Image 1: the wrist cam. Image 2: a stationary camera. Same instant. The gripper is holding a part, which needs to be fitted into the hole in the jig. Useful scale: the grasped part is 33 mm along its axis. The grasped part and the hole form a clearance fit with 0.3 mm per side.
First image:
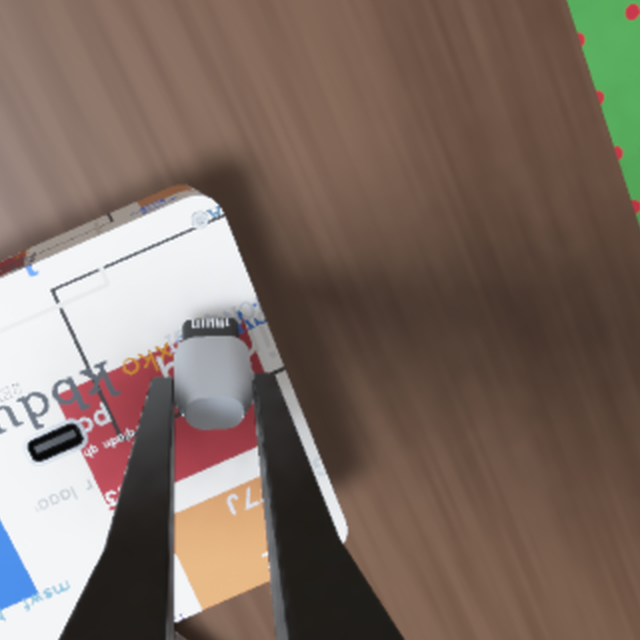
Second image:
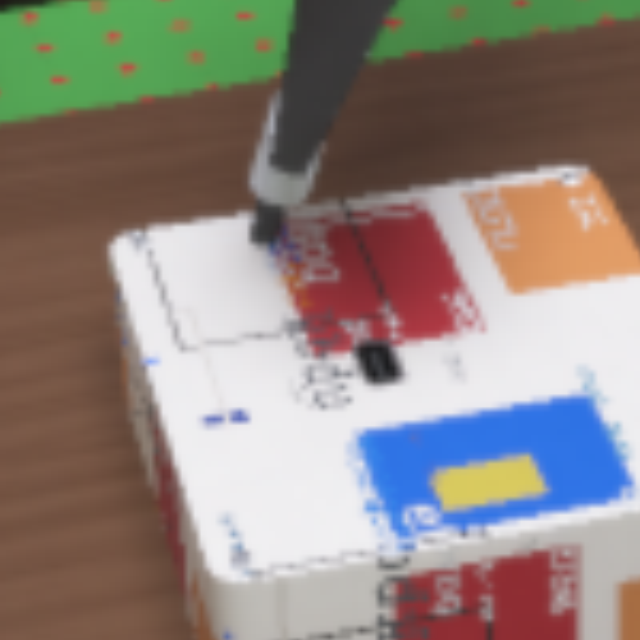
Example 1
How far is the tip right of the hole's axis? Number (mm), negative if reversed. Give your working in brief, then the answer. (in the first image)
Tip at (210, 328), hole at (55, 442)
Gap along the axis ≈ 5.0 mm
Pushed straight in, it lands at (207, 324)
Its miss has a component of 178.1 px right
Scale that way ≈ 4.32 px/mm
Offset = 178.1 / 4.32 = 41.2 mm
So: 41.2
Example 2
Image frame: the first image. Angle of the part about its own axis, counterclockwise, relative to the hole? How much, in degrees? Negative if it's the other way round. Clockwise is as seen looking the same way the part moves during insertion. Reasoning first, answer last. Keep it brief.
Across its tip, its midline runs from (182, 330) to (238, 327)
Matched to the hole, that would run from (184, 337) to (236, 320)
So it's rolled about 19° clockwise
So: -19
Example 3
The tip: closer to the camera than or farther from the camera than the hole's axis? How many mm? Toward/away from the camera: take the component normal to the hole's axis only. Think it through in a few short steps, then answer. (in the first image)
The first image: tip at (210, 328), hole at (55, 442)
The second image: tip at (265, 225), hole at (378, 362)
Let g be the gap along the axis, d the offset away from the first image's camera, and s the offset to the right in the first image
s ≈ 41.2 mm
In the first image it looks -25.3 mm out along the axis: 0.32 g + 0.91 d - 0.26 s = -25.3
In the second image it looks 26.8 mm out along the axis: 0.83 g + 0.03 d + 0.56 s = 26.8
Solving: g = 5.1 mm, d = -17.8 mm
So: Closer, 17.8 mm
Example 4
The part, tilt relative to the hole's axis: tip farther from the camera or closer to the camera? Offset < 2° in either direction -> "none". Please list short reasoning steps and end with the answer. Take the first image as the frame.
If it were straight, the part would be seen about 15° from end-on
It's seen about 30° from end-on
Its tail end leans 30 - 15 = 15° farther from the camera, so its tip points closer to the camera
So: Closer
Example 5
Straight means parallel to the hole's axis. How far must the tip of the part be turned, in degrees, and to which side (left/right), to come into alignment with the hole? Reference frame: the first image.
11 degrees, left
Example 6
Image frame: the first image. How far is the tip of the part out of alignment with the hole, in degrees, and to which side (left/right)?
11 degrees, right
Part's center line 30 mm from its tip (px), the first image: (214, 403)
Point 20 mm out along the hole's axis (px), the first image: (55, 472)
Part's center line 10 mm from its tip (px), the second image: (278, 186)
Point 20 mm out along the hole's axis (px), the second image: (374, 269)
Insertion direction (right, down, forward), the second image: [-0.03, 0.86, 0.51]
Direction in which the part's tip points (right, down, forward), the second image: [-0.33, 0.74, 0.59]
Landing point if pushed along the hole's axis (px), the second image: (267, 247)
